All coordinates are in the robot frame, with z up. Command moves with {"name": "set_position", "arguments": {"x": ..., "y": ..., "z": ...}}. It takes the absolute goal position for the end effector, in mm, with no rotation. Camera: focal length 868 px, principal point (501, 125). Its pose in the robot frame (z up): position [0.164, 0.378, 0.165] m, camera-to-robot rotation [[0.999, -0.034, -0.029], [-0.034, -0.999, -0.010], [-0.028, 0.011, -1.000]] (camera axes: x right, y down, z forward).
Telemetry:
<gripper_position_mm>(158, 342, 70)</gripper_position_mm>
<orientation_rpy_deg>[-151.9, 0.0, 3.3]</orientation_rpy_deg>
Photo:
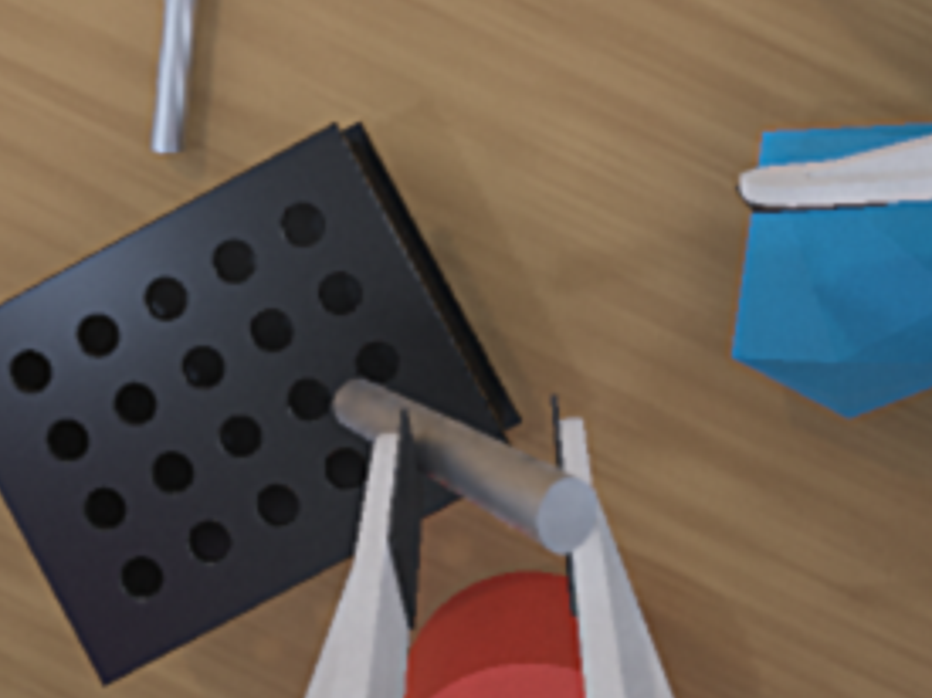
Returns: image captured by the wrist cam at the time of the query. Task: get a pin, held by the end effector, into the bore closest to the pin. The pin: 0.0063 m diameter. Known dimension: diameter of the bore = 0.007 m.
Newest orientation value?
[-151.9, 0.0, 3.3]
